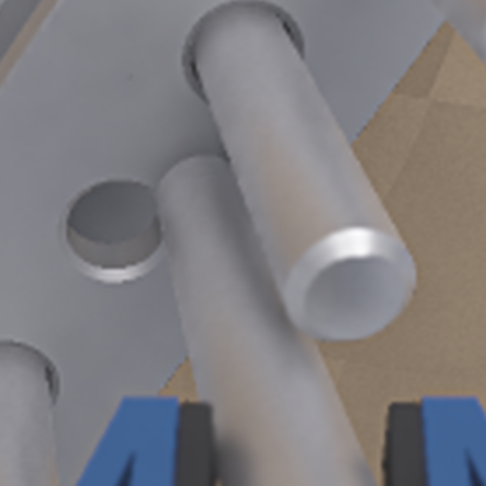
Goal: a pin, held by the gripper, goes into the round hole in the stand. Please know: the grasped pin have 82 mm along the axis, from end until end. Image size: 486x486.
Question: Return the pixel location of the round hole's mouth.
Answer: x=116, y=231

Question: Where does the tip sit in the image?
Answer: x=202, y=196

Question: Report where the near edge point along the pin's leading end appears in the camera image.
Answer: x=194, y=163

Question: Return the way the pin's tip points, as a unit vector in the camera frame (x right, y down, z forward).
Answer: [-0.17, -0.20, 0.97]

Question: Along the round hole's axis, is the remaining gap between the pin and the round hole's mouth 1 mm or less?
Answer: yes

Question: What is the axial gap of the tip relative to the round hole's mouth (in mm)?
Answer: 0.8

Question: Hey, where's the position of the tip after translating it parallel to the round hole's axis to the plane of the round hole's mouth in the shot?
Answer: x=201, y=192

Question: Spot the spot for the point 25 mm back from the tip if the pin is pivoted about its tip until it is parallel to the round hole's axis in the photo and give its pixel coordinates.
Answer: x=249, y=340

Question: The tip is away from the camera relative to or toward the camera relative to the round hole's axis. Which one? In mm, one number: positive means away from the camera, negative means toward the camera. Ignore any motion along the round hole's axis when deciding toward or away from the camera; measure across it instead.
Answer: -2.0

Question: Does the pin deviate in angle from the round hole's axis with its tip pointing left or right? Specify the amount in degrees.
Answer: 1° right

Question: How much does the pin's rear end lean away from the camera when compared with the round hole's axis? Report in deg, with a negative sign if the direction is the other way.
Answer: -10
